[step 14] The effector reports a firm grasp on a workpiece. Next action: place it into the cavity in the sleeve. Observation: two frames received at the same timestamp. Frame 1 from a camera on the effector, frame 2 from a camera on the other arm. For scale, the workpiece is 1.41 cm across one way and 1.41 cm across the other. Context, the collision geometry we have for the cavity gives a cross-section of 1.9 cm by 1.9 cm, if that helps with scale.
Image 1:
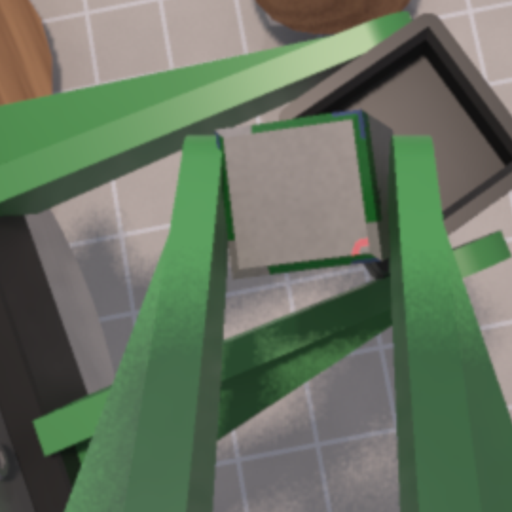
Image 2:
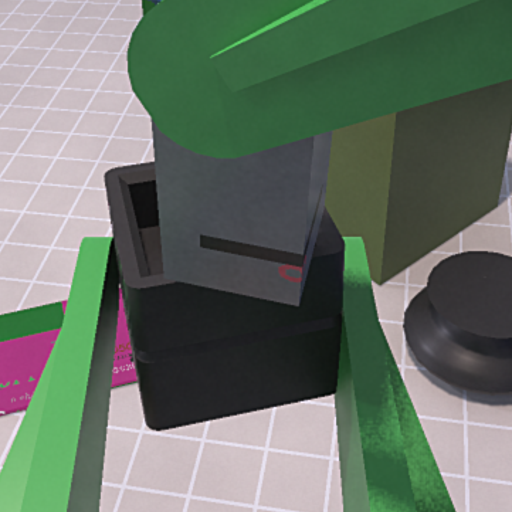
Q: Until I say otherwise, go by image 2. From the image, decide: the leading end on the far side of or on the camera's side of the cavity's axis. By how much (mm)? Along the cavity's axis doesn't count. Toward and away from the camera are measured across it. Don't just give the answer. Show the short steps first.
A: Leading end at (247, 247), cavity at (216, 206)
Gap along the axis ≈ 1.7 mm
Pushed straight in, it lands at (247, 260)
Its miss has a component of 55.0 px towards the camera
Scale that way ≈ 5.27 px/mm
Offset = 55.0 / 5.27 = 10.4 mm
So: 10.4 mm to the camera's side
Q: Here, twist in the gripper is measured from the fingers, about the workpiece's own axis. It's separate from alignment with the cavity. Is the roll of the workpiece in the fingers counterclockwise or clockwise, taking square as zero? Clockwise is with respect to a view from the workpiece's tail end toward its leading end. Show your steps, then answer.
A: Across its leading end, its midline runs from (192, 237) to (302, 258)
Square in the fingers, that would run from (195, 232) to (300, 264)
So it's rolled about 8° counterclockwise
So: counterclockwise
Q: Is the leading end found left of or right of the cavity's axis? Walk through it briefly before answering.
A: Leading end at (247, 247), cavity at (216, 206)
Gap along the axis ≈ 1.7 mm
Pushed straight in, it lands at (247, 260)
Its miss has a component of 28.1 px right
Scale that way ≈ 8.79 px/mm
Offset = 28.1 / 8.79 = 3.2 mm
So: right
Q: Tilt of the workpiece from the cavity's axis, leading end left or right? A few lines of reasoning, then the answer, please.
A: Leading end at (247, 247)
10 mm back along its center line: (248, 180)
If it were straight, that would be at (243, 169)
The difference has a component of 4.0 px right
At about 9.96 px/mm, that's 4.0 / 9.96 = 0.4 mm
Its tail end leans asin(0.4 / 10) = 2° that way, so its leading end points left
So: left
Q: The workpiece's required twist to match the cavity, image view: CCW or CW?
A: CCW
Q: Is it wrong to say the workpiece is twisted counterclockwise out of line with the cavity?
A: Yes
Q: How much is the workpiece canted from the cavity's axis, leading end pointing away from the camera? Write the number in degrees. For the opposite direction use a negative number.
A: 10
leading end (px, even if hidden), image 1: (344, 195)
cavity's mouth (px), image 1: (409, 139)
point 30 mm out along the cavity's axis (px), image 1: (432, 91)
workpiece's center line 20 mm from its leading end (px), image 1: (319, 194)
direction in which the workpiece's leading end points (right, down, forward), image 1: [0.15, 0.10, 0.98]
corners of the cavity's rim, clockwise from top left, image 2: (126, 177), (272, 154), (317, 239), (148, 270)
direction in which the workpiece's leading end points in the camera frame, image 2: [0.00, 0.72, 0.70]
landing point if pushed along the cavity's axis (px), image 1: (343, 196)
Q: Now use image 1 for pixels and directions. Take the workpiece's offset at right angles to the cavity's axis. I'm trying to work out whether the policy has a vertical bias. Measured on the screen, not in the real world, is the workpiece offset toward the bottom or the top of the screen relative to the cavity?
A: Bottom
